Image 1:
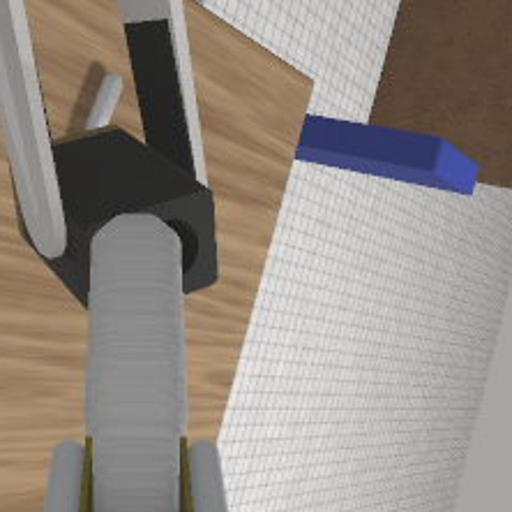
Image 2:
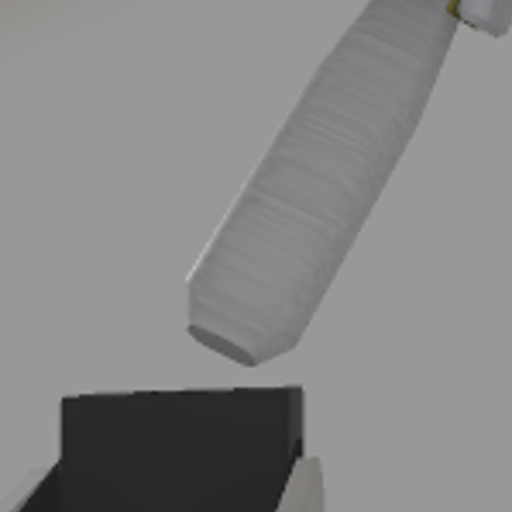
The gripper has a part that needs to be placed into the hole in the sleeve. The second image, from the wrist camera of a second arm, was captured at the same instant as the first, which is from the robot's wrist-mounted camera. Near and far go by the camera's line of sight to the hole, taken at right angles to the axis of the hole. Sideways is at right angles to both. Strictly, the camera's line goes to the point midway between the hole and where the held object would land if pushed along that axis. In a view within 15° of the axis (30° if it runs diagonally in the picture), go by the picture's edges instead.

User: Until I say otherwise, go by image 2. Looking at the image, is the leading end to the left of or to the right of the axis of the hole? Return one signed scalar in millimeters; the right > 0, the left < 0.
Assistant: 4
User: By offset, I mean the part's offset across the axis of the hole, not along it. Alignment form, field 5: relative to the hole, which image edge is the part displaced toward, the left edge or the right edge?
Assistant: Right edge
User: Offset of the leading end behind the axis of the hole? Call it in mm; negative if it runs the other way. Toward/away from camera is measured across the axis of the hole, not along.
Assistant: -11
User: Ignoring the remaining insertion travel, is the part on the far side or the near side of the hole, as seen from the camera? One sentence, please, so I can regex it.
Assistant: It is on the near side.
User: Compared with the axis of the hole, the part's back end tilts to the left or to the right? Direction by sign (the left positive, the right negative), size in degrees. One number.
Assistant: -29.9
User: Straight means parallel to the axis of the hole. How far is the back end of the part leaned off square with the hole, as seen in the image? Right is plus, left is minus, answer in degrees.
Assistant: 29.9°
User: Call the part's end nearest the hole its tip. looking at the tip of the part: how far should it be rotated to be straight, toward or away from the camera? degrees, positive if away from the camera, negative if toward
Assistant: +18.3°
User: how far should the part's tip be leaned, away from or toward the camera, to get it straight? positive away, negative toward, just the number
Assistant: +18.3°
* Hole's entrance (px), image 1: (155, 256)
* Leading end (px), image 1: (136, 225)
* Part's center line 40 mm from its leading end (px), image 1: (136, 444)
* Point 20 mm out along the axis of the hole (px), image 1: (213, 308)
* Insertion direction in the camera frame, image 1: [-0.45, -0.33, 0.83]
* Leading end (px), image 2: (221, 346)
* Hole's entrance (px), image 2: (187, 391)
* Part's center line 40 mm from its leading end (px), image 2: (382, 69)
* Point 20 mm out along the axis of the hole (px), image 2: (189, 217)
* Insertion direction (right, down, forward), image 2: [0.03, 0.97, -0.24]
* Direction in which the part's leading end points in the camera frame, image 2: [-0.42, 0.73, -0.54]
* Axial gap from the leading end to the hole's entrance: 5 mm
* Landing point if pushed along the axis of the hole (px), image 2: (221, 391)
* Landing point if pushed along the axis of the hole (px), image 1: (123, 214)
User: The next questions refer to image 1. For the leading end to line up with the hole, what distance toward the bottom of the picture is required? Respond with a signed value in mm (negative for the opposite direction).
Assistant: 2
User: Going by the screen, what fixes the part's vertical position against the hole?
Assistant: Bring it lower
